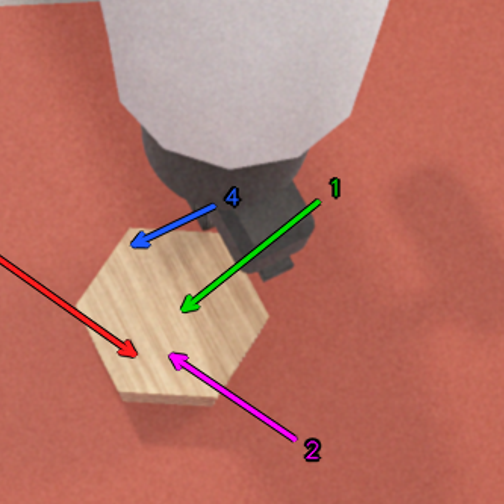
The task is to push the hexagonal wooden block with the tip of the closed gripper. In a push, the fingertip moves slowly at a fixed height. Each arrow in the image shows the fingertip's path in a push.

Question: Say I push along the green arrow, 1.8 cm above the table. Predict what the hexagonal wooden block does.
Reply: It slides along with almost no turn.

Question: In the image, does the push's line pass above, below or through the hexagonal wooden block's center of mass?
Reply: Through it

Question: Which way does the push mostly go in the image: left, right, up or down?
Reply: left

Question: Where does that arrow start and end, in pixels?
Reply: From [317, 202] to [183, 309]
